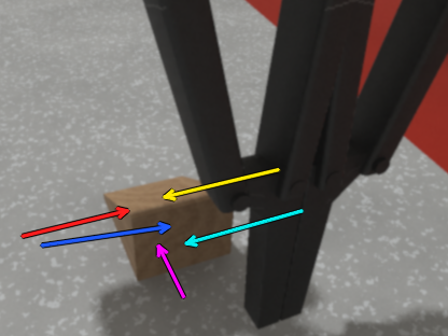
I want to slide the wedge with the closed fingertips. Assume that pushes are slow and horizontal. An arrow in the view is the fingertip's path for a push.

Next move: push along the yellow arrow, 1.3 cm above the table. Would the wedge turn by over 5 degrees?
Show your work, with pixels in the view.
The push goes from (278, 169) to (165, 196).
In the view, it goes mostly left.
The center of mass is at (168, 215).
The push's line passes above the center of mass.
Pushing left, above the center of mass, turns it counterclockwise.
Answer: Yes
